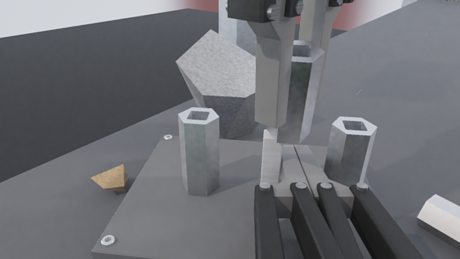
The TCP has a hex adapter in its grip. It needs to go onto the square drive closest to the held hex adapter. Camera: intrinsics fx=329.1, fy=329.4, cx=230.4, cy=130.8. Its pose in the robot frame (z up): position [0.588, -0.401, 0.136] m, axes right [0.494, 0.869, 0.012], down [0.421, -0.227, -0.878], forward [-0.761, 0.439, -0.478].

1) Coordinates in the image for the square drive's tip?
(273, 134)
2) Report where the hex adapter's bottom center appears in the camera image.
(288, 131)
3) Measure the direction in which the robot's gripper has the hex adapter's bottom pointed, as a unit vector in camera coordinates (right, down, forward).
[0.02, 0.75, 0.66]
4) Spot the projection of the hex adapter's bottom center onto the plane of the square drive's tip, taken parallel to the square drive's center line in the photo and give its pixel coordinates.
(287, 135)
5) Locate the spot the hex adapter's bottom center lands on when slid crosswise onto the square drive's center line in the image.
(273, 130)
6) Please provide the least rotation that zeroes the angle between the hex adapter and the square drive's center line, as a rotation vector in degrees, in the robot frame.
[-8, -10, 0]
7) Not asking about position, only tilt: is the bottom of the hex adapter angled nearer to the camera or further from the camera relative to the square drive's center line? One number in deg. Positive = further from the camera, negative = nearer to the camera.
13
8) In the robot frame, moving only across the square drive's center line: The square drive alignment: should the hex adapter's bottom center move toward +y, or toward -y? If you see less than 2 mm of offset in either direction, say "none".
-y
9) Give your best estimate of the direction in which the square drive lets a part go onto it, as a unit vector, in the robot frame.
[0.00, 0.00, -1.00]
